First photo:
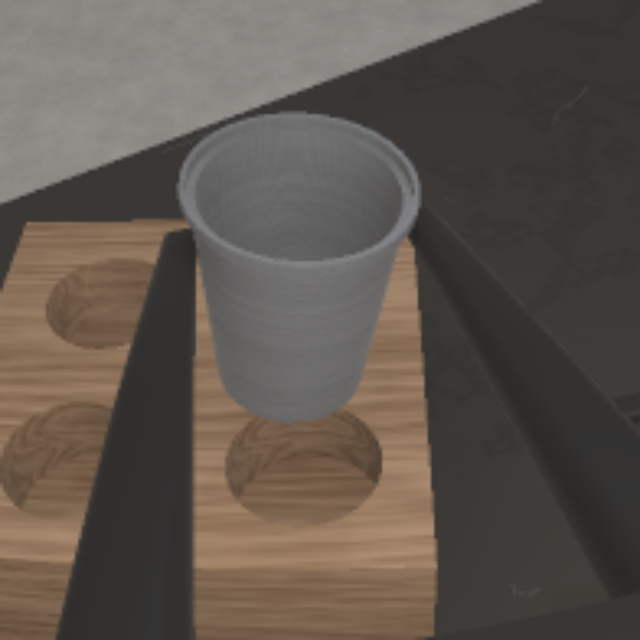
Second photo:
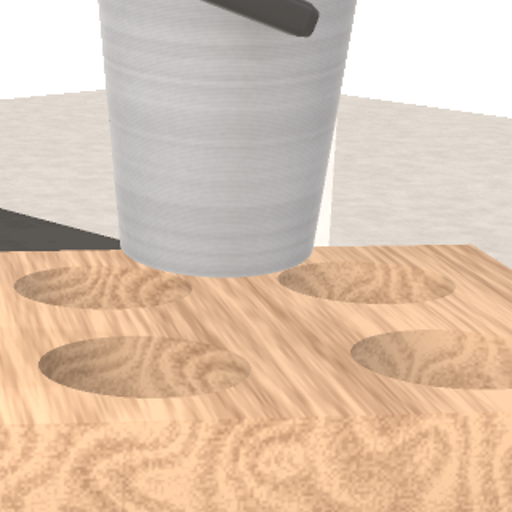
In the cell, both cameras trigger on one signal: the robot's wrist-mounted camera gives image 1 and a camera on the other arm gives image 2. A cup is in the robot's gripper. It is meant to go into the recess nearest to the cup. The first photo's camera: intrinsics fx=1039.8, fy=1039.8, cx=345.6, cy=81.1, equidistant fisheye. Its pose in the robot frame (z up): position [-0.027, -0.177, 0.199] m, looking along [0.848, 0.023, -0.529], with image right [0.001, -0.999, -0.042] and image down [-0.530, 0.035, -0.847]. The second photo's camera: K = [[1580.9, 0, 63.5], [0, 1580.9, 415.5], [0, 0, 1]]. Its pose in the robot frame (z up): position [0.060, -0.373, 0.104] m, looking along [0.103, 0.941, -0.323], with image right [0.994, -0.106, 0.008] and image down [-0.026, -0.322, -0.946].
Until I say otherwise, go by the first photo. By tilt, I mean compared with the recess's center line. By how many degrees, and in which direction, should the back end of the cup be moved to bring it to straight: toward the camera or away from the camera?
2°, away from the camera
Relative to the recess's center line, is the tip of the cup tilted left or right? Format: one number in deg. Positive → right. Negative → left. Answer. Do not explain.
-6
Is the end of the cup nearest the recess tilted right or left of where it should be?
left
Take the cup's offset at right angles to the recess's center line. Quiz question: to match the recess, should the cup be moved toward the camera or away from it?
Toward it
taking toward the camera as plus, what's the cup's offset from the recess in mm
-10 mm
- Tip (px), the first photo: (290, 365)
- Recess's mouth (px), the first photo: (303, 462)
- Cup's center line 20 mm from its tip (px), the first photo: (294, 290)
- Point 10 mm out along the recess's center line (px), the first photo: (299, 429)
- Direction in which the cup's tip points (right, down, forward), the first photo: [-0.07, 0.83, 0.55]
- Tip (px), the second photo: (215, 244)
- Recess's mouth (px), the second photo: (144, 365)
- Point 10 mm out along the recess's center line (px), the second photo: (146, 296)
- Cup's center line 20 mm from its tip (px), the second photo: (221, 102)
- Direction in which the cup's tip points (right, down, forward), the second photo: [0.00, 0.90, 0.43]
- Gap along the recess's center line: 17 mm
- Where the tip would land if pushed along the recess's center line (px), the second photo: (211, 360)
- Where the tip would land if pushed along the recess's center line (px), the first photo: (297, 422)
